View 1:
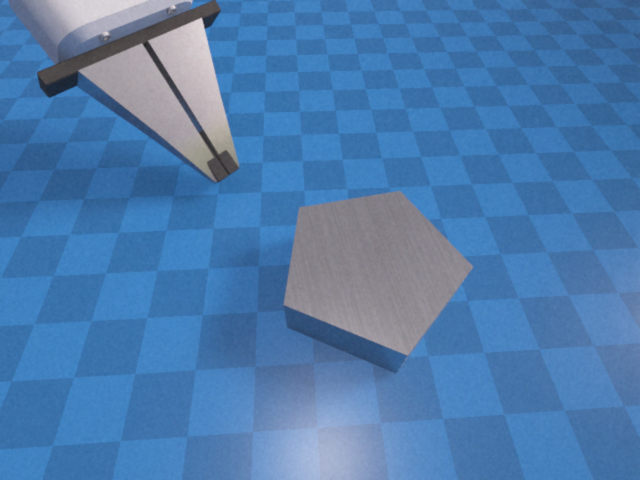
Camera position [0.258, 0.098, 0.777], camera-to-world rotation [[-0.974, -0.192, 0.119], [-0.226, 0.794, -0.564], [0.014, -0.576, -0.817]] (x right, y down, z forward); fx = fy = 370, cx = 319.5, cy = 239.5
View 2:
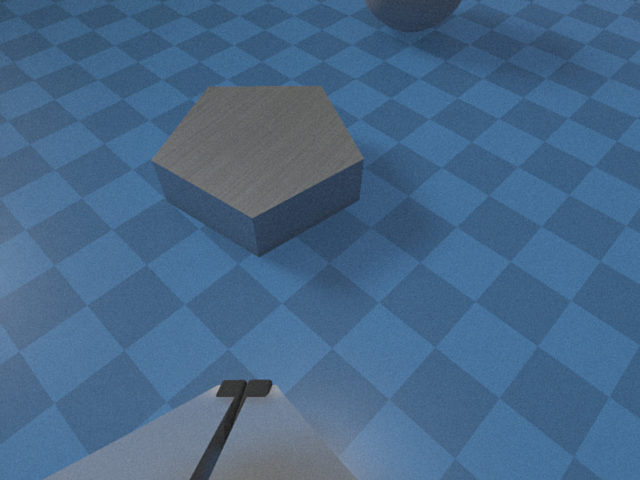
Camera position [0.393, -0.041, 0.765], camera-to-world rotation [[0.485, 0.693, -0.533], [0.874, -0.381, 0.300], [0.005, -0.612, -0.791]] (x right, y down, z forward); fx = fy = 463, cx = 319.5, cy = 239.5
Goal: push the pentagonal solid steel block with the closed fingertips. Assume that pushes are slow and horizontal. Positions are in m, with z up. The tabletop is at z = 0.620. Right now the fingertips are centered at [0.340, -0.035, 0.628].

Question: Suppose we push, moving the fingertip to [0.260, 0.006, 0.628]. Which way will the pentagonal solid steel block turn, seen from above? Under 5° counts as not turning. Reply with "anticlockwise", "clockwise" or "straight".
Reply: straight

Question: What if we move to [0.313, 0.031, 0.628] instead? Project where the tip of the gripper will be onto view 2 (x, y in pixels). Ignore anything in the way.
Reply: [383, 242]

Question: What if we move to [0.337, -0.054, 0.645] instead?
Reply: [169, 391]

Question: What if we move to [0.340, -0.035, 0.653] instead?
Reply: [236, 357]

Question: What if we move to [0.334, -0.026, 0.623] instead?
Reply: [269, 366]
